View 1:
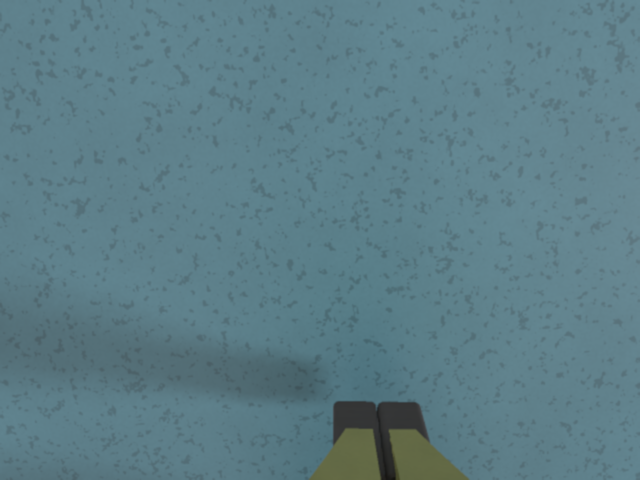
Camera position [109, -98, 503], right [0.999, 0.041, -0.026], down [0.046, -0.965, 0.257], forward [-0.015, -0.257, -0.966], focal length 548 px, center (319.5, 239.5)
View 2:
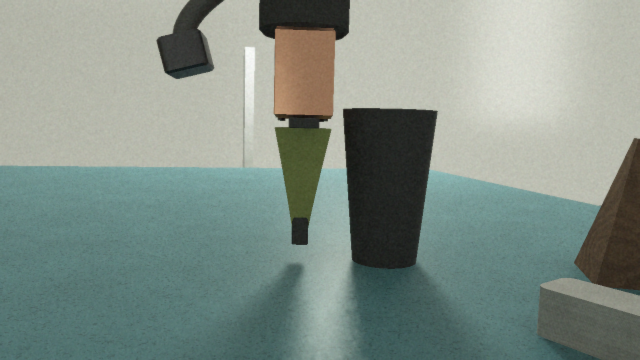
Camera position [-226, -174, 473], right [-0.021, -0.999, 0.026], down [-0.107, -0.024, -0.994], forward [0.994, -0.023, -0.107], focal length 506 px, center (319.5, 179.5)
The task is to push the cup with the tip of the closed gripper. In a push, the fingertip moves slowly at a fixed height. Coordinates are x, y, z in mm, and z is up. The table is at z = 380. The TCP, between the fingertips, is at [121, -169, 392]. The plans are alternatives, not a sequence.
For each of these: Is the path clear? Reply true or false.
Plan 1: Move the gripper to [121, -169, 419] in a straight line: true
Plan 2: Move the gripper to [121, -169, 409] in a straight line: true
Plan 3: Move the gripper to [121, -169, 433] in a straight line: true
